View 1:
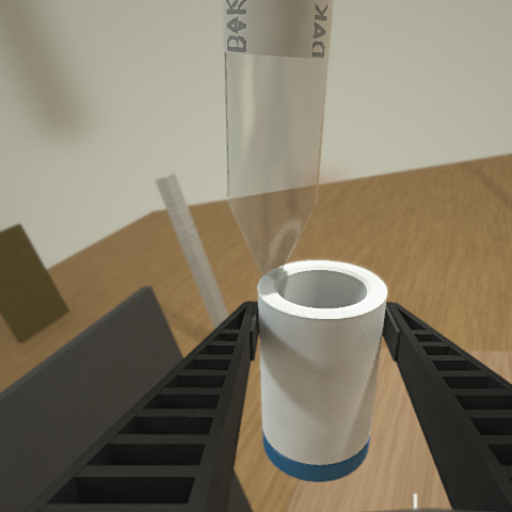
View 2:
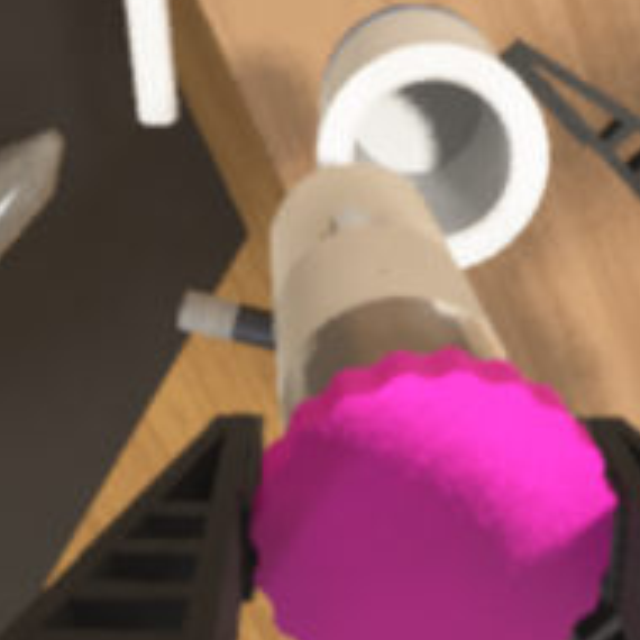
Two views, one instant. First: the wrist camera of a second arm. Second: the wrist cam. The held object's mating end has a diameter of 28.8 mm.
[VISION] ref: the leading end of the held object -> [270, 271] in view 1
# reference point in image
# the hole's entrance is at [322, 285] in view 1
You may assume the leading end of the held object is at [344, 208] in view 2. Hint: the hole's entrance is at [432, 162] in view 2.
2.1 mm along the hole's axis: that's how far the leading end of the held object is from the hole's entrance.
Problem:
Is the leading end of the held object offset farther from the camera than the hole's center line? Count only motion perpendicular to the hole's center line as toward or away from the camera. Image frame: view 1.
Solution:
Yes

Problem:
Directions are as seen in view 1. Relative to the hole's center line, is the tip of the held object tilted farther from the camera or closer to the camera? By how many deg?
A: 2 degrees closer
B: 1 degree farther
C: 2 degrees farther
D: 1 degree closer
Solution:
C

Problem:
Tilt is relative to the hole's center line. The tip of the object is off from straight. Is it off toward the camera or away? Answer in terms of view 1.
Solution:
away

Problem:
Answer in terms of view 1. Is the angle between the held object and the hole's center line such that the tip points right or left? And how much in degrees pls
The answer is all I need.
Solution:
Left, 3 degrees

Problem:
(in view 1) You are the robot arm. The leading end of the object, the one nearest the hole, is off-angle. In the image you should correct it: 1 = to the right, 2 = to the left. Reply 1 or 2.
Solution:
1

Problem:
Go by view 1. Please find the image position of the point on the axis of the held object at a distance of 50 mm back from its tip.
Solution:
[274, 119]

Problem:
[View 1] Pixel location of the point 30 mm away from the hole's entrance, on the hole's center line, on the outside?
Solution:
[325, 197]

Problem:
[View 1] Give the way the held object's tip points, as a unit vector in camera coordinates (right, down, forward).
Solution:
[-0.06, 0.87, 0.48]

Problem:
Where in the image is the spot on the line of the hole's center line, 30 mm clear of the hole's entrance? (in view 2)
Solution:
[444, 200]

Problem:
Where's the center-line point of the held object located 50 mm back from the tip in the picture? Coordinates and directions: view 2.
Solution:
[365, 286]

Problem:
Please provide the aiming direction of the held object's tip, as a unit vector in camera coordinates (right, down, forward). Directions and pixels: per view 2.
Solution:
[-0.09, -0.35, 0.93]

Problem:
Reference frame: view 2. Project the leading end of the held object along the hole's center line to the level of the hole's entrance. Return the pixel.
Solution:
[344, 205]

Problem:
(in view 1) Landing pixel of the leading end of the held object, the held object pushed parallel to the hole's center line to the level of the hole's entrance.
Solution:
[270, 277]
